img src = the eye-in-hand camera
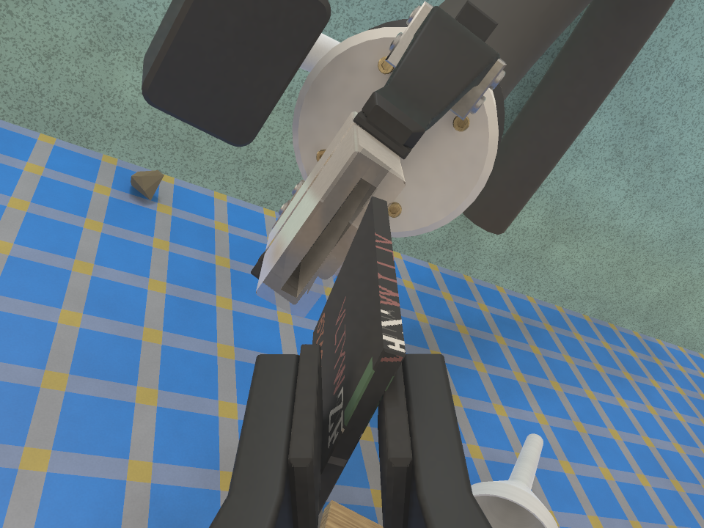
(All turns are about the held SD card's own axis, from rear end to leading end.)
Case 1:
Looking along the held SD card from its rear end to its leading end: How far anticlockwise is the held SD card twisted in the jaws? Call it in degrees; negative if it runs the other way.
-20.7
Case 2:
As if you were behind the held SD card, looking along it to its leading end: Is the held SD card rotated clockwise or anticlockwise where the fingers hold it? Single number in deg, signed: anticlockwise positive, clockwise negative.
-20.7
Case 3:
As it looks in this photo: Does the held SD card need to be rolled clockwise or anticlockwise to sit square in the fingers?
anticlockwise
